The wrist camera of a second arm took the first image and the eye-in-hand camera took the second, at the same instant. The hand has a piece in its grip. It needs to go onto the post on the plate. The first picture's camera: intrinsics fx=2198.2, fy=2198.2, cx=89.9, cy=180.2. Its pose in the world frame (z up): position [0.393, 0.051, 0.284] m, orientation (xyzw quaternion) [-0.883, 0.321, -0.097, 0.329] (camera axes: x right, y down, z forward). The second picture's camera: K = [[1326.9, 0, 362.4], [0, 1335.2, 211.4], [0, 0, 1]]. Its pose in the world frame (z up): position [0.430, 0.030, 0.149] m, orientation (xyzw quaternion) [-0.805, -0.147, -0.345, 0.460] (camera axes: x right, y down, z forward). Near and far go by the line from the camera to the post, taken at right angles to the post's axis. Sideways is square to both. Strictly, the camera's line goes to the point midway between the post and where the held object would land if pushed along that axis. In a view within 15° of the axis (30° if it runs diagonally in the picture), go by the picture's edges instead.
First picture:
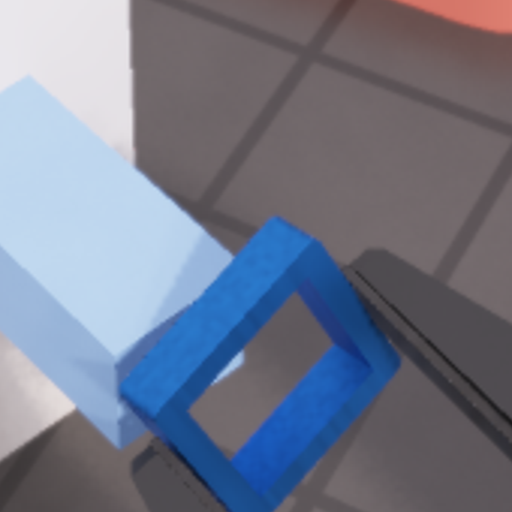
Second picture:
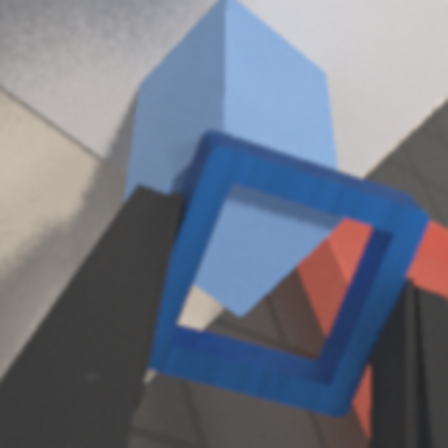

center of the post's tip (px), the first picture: [180, 359]
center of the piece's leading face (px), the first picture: [244, 362]
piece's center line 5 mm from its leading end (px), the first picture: [273, 382]
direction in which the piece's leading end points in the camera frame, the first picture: [-0.59, -0.39, 0.71]
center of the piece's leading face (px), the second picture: [271, 265]
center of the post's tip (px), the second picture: [232, 226]
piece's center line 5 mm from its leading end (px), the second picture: [280, 282]
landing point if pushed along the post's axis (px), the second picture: [270, 238]
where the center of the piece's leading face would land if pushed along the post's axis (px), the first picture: [210, 330]
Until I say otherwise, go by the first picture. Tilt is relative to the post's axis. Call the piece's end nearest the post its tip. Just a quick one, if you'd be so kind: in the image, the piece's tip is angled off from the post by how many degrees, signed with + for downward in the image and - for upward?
+6°
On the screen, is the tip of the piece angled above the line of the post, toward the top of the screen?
No
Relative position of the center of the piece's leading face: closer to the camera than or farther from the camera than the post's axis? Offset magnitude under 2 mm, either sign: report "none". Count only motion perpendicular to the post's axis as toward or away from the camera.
none
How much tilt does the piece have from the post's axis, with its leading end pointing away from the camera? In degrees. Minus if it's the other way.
15
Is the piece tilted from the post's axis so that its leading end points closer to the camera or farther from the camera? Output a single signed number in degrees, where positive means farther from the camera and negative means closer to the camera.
15
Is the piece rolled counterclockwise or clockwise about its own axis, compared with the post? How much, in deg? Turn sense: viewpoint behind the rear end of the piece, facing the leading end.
19° counterclockwise
